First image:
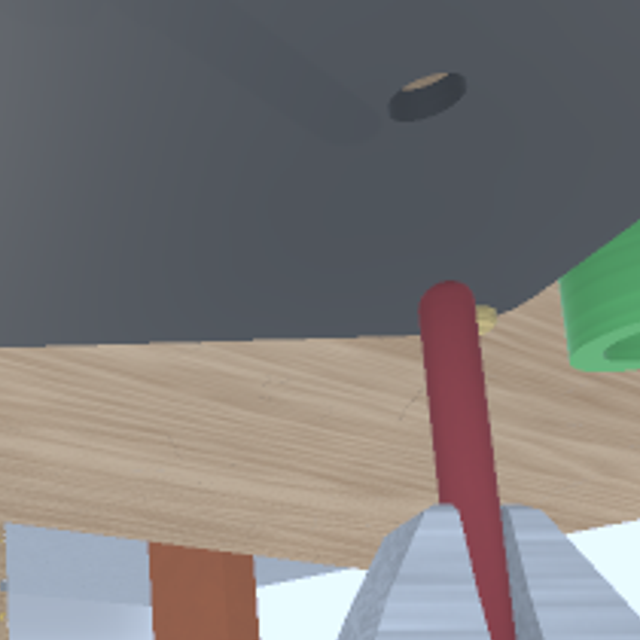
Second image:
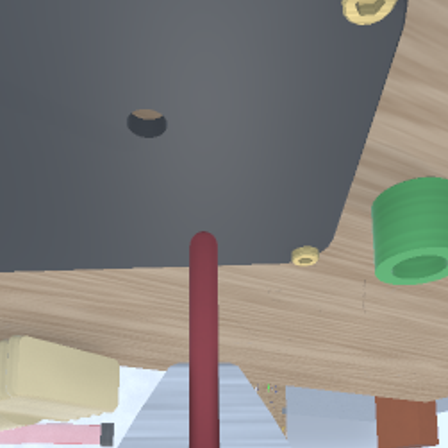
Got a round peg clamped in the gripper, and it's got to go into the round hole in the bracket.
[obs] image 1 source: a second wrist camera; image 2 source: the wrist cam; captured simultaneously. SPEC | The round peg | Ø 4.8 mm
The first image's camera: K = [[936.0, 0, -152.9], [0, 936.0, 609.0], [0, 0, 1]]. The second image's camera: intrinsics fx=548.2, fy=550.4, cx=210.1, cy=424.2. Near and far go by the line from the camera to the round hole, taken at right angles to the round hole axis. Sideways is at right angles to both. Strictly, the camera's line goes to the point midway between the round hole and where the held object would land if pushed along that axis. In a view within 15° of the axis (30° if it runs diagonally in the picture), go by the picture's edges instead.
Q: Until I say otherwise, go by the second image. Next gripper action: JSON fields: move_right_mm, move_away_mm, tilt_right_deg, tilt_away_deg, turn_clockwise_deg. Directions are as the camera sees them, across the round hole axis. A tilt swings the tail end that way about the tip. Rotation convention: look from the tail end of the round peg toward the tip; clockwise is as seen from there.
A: {"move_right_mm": -9.2, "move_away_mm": -12.2, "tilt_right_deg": 0, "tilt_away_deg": 0, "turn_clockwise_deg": 0}
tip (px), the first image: (443, 284)
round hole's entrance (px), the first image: (426, 98)
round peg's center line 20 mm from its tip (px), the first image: (465, 475)
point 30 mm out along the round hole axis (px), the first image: (464, 420)
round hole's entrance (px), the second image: (147, 124)
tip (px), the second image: (203, 233)
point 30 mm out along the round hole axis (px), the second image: (144, 313)
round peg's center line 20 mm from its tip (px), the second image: (204, 346)
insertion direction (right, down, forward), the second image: [-0.01, -0.99, 0.16]
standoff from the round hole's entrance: 11 mm
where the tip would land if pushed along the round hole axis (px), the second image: (203, 175)
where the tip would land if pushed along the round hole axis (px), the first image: (432, 185)
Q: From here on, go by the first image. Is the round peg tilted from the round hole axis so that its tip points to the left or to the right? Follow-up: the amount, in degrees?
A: 0°
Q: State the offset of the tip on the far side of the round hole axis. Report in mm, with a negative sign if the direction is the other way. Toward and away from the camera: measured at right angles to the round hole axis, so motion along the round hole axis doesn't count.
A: 15
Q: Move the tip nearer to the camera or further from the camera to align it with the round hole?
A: nearer
